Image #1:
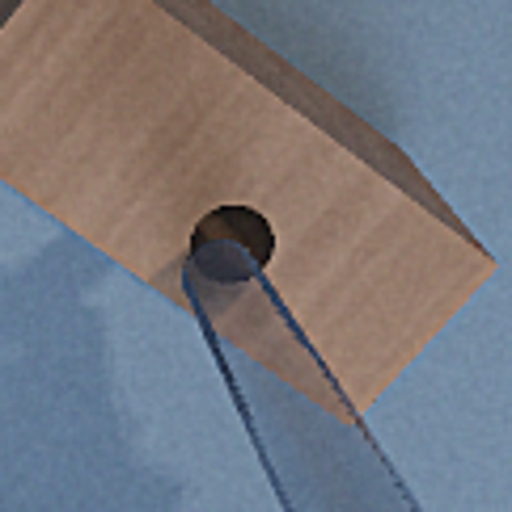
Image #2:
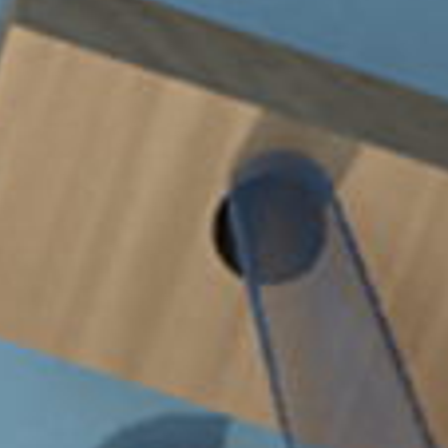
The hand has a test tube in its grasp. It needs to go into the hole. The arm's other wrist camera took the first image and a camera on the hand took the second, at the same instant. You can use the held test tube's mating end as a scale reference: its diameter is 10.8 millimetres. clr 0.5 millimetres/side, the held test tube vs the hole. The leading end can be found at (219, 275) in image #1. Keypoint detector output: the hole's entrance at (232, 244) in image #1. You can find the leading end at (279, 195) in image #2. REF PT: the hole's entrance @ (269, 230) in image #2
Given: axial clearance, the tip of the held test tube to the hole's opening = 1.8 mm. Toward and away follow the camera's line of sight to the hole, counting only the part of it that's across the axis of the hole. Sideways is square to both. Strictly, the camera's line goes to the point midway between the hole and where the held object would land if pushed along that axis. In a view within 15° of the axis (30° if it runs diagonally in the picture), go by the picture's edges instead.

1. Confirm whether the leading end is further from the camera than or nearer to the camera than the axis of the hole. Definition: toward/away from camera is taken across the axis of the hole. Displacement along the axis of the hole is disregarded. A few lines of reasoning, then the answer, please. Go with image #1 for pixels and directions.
Image #1: leading end at (219, 275), hole at (232, 244)
Image #2: leading end at (279, 195), hole at (269, 230)
Let g be the gap along the axis, d the offset away from image #1's camera, and s the offset to the right in image #1
s ≈ -3.1 mm
In image #1 it looks 3.4 mm out along the axis: 0.44 g + 0.9 d + 0.02 s = 3.4
In image #2 it looks -2.9 mm out along the axis: 0.34 g - 0.91 d + 0.25 s = -2.9
Solving: g = 1.8 mm, d = 3.0 mm
Answer: further
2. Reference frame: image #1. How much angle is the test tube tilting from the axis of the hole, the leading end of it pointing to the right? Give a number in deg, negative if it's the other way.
-4
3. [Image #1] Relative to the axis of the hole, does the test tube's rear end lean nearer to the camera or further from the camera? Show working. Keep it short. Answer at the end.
Leading end at (219, 275)
50 mm back along its center line: (314, 445)
If it were straight, that would be at (291, 504)
The difference has a component of 47.2 px nearer to the camera
At about 8.96 px/mm, that's 47.2 / 8.96 = 5.3 mm
Its rear end leans asin(5.3 / 50) = 6° that way, so its leading end points further from the camera
Answer: nearer
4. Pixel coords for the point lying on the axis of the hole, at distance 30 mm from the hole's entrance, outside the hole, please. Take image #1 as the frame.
(272, 354)
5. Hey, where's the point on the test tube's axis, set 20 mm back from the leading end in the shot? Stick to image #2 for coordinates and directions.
(309, 289)
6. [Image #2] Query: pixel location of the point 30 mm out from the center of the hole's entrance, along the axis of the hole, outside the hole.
(315, 343)
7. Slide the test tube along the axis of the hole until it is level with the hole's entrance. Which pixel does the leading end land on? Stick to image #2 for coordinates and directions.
(277, 190)
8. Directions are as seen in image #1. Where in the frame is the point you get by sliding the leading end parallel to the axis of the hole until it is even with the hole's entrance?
(217, 269)
